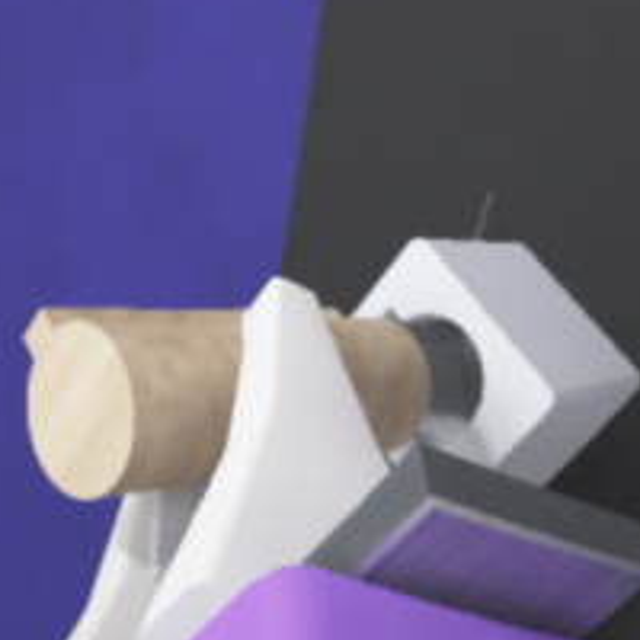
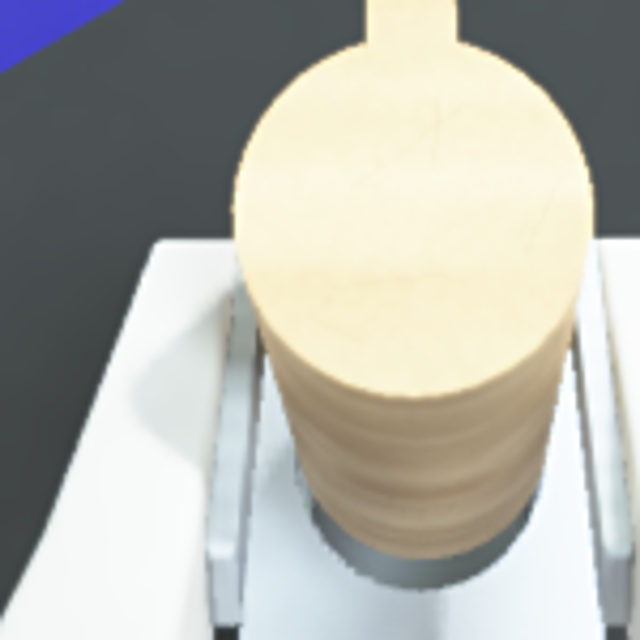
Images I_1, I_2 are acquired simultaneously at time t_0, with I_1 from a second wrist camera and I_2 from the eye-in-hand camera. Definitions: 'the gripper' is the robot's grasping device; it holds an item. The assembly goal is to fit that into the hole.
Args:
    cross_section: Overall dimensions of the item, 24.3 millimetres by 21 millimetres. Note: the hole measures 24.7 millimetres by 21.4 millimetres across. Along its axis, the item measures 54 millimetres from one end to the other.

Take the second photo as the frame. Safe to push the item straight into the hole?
Yes. It's lined up and straight, so guide it straight in.
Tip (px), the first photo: [373, 385]
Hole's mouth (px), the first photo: [427, 379]
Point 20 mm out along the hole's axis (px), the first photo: [348, 388]
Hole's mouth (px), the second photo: [420, 453]
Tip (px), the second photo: [422, 417]
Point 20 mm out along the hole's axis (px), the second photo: [419, 400]
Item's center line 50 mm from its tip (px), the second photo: [413, 228]
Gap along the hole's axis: 14.1 mm
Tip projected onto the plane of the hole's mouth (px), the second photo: [422, 454]
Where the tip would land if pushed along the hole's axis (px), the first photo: [427, 378]

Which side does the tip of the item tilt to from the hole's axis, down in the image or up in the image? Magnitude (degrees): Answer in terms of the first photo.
Up, 0.3°

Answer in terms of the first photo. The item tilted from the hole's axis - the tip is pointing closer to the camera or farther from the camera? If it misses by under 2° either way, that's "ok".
ok

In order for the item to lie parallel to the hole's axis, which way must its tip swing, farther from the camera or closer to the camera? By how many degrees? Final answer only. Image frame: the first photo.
Farther, 0.5°
